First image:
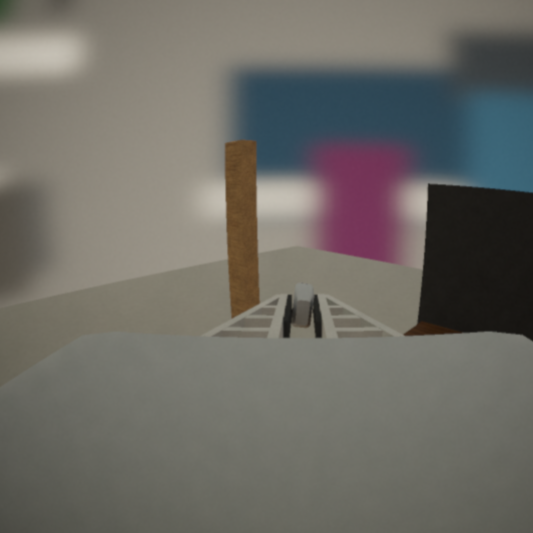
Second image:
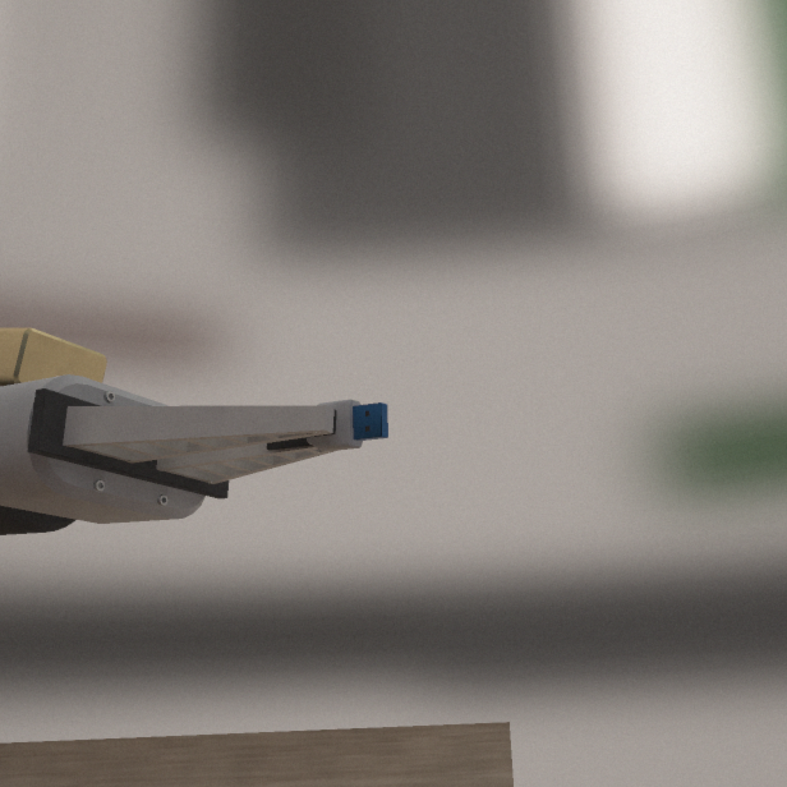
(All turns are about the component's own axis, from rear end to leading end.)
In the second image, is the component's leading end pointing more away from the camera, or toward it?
Toward
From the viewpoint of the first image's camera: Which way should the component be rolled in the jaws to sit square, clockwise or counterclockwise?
Counterclockwise
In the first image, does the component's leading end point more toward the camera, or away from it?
Away
